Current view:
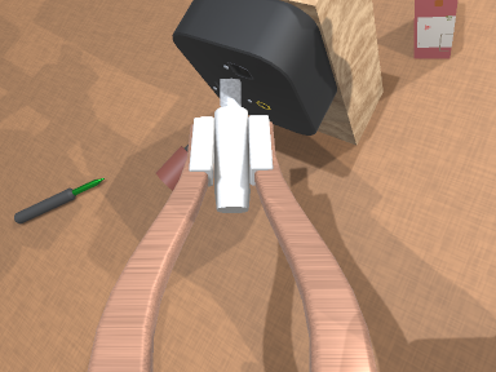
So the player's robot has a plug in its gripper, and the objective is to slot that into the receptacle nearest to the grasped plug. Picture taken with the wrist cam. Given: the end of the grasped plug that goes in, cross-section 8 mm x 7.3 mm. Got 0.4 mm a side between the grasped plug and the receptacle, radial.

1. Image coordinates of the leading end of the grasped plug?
[230, 83]

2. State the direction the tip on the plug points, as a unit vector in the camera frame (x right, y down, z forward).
[0.00, -0.94, 0.35]

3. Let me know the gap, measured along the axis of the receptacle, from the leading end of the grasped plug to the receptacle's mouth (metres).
0.0053 m

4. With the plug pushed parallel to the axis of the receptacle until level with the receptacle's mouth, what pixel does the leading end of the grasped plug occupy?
[237, 71]

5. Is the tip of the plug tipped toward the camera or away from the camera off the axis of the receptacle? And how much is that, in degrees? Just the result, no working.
away, 14 degrees

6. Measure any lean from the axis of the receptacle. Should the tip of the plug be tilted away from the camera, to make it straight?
No

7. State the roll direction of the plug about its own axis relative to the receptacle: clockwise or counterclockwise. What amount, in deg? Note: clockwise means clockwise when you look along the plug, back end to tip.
Unclear from this view: somewhere between 25 degrees clockwise and 3 degrees counterclockwise. A closer look or another angle would help.

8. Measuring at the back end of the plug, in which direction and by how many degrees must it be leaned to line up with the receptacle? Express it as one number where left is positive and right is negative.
+27°
